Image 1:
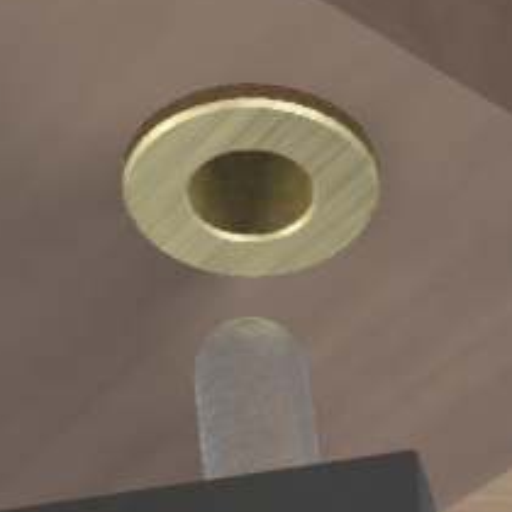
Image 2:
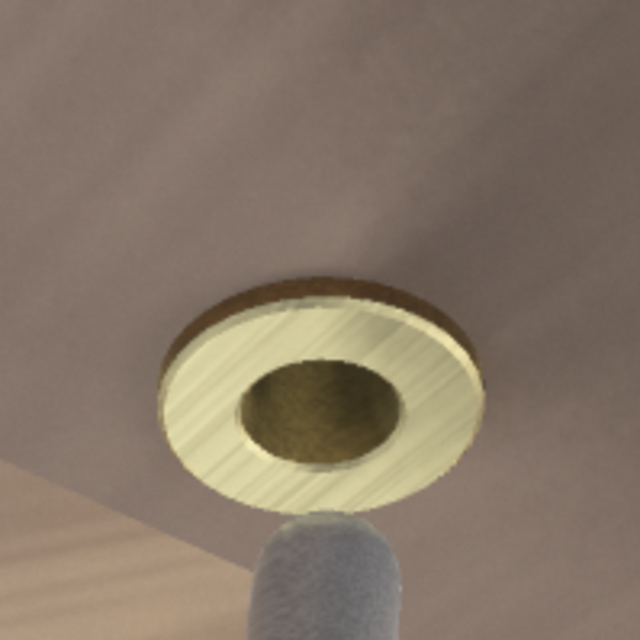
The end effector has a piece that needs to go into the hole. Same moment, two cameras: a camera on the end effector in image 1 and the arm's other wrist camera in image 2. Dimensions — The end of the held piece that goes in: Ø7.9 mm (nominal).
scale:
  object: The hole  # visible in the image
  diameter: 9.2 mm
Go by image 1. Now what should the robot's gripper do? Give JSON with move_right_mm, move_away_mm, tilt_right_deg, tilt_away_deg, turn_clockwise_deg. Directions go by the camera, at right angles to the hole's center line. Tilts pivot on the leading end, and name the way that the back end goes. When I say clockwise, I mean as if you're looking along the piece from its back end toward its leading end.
{"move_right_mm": 0.4, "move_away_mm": -2.8, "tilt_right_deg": -6, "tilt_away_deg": 1, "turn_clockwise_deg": 0}
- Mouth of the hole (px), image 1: (250, 197)
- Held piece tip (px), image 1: (244, 330)
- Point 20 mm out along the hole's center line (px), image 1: (250, 424)
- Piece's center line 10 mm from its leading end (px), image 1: (259, 445)
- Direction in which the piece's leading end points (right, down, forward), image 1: [-0.11, -0.84, 0.53]
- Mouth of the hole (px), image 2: (320, 417)
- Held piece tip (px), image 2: (333, 526)
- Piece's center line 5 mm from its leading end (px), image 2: (325, 602)
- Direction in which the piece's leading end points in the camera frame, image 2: [0.11, -0.86, 0.50]
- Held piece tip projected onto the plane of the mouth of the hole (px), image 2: (329, 384)
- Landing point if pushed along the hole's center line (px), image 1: (245, 223)
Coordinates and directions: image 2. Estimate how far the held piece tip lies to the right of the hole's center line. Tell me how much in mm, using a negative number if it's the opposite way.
0.6
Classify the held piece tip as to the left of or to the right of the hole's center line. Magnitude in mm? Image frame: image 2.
0.6 mm right
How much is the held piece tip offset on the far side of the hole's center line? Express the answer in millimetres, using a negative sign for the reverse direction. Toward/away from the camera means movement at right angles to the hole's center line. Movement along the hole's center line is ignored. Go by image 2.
-2.8
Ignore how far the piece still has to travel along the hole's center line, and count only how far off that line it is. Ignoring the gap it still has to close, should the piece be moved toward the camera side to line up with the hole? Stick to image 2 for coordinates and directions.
No
